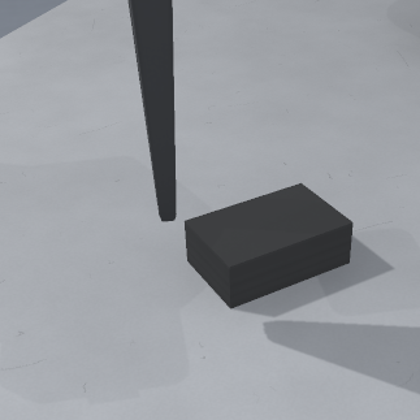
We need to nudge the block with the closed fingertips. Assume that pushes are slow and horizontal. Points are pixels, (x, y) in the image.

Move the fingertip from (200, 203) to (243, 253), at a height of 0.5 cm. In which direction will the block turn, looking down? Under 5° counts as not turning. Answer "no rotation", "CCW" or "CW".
CCW
